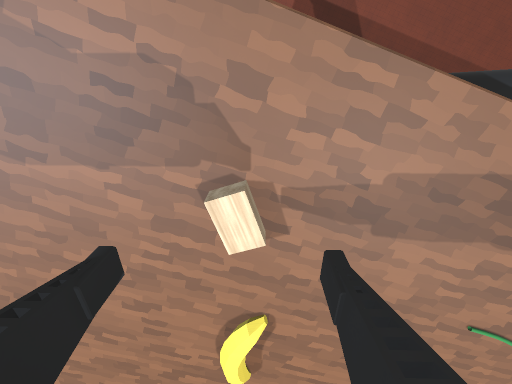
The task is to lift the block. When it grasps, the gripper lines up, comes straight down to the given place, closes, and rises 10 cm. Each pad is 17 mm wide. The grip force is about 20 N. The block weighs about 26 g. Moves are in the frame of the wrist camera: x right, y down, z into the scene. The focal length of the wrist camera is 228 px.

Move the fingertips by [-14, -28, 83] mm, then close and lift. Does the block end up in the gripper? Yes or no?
Yes

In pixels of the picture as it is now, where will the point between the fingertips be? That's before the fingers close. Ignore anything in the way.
[219, 202]
